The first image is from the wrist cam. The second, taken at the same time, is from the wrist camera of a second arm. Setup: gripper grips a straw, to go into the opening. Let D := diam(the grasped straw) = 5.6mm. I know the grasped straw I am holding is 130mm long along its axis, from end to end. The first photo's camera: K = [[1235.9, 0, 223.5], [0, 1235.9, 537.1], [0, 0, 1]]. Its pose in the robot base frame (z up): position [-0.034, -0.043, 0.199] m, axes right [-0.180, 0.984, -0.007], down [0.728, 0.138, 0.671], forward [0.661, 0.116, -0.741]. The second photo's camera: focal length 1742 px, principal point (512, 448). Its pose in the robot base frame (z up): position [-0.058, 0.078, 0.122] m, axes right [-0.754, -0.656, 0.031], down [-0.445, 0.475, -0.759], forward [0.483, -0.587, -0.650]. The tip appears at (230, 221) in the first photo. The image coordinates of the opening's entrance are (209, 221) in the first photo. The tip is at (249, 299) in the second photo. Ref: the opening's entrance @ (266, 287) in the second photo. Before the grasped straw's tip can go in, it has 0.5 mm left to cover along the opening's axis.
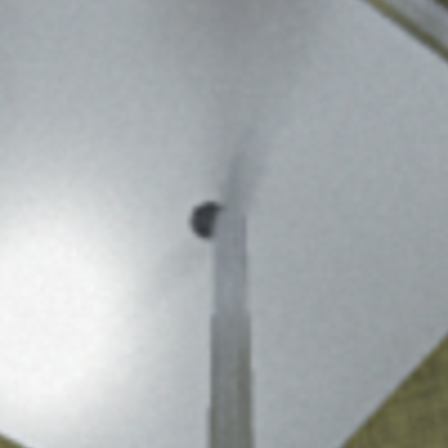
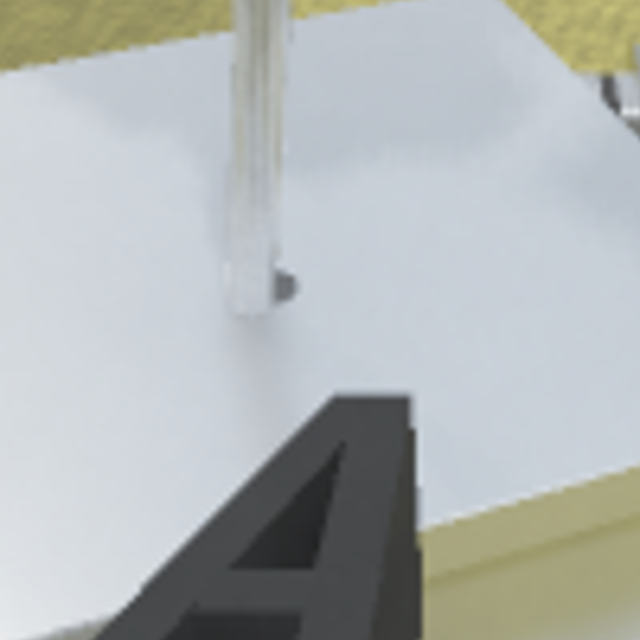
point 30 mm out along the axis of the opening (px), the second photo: (249, 48)
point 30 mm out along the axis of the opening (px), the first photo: (206, 316)
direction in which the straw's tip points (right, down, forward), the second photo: [-0.14, 0.70, 0.70]
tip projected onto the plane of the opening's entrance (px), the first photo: (230, 220)
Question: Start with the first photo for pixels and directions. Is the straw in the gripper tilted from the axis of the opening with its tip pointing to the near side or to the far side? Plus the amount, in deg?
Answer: far side, 7 degrees
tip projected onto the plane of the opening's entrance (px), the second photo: (249, 302)
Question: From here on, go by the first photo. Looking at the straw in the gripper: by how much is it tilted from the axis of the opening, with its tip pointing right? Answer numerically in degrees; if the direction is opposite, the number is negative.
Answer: 0
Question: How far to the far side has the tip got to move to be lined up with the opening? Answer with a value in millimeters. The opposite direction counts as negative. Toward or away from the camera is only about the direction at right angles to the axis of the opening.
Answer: 0.3
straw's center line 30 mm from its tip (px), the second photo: (259, 71)
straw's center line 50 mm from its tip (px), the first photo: (231, 353)
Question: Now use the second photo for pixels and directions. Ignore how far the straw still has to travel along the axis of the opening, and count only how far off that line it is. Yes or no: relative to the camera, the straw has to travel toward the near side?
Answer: No
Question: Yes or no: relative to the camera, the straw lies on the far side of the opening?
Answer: No
